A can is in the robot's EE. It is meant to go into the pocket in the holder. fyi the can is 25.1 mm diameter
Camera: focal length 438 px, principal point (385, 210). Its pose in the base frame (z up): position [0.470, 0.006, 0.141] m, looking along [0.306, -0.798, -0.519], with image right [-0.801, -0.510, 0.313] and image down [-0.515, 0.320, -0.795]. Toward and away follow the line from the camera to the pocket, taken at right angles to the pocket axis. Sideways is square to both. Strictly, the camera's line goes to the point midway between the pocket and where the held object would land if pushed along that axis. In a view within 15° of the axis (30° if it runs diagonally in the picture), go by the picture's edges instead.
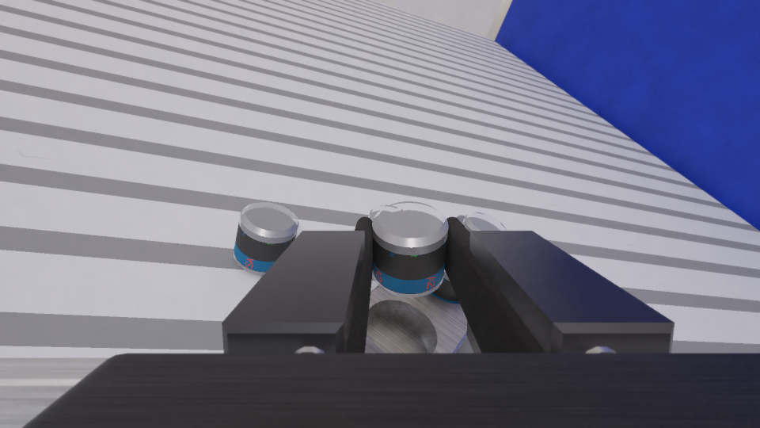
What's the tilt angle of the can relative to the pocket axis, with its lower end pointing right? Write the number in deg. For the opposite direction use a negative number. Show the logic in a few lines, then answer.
Lower end at (408, 276)
20 mm back along its center line: (409, 231)
If it were straight, that would be at (428, 233)
The difference has a component of 17.4 px left
At about 3.01 px/mm, that's 17.4 / 3.01 = 5.8 mm
Its rear end leans asin(5.8 / 20) = 17° that way, so its lower end points right
Answer: 17
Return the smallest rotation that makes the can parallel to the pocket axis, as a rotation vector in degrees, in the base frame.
[10, -15, 0]
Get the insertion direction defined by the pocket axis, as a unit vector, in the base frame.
[0.00, 0.00, -1.00]
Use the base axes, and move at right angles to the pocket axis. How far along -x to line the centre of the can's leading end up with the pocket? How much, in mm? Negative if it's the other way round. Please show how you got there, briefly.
Move right ≈ 6.3 mm, along [-0.98, -0.21, 0.00]
Move to the far side ≈ 2.0 mm, along [0.21, -0.98, 0.00]
x: 6.3 × -0.98 + 2.0 × 0.21 = -5.8 mm
Answer: 5.8
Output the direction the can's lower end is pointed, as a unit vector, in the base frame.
[-0.26, -0.18, -0.95]
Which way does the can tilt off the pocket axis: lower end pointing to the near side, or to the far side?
Far side
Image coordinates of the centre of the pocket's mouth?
(401, 328)
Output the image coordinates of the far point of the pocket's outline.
(412, 305)
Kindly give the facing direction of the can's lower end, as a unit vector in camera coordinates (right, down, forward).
[0.00, 0.83, 0.56]
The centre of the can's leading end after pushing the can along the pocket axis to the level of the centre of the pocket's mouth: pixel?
(385, 324)
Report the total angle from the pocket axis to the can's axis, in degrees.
18°
